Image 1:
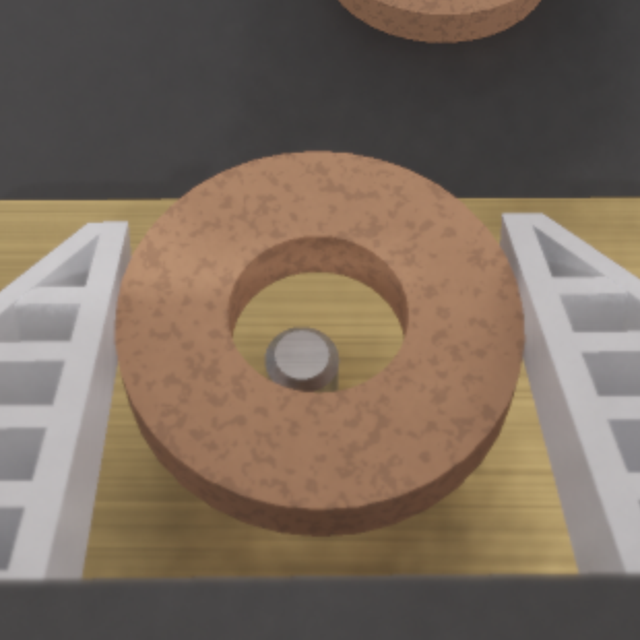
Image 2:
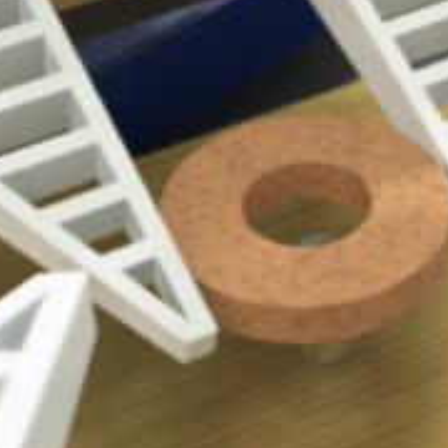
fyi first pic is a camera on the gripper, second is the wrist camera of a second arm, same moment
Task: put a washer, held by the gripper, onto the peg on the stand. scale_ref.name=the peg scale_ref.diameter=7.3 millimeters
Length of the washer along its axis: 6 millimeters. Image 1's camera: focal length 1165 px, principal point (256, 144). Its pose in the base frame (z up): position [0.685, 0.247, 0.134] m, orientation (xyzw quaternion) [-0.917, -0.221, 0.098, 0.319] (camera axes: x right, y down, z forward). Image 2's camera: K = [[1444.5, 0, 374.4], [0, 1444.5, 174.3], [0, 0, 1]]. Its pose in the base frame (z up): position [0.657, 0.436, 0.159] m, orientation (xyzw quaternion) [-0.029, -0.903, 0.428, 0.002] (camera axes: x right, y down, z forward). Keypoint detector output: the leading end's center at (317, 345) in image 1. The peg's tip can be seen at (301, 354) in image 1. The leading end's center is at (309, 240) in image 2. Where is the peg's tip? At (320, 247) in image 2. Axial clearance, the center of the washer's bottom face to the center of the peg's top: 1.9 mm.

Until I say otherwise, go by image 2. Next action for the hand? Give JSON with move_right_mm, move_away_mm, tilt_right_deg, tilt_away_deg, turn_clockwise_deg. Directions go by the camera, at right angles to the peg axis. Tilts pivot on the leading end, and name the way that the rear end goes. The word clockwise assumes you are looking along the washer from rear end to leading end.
{"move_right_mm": 1.4, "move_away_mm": 0.6, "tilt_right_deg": 0, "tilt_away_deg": 0, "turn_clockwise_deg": 0}
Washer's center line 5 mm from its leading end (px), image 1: (317, 318)
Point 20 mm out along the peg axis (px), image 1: (299, 238)
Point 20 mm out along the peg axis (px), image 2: (313, 125)
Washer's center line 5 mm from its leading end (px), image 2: (307, 211)
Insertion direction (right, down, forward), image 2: [0.02, 0.77, 0.63]
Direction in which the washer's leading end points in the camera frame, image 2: [0.02, 0.77, 0.63]
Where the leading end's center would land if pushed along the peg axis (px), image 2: (309, 251)
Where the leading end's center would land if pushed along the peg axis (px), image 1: (317, 354)
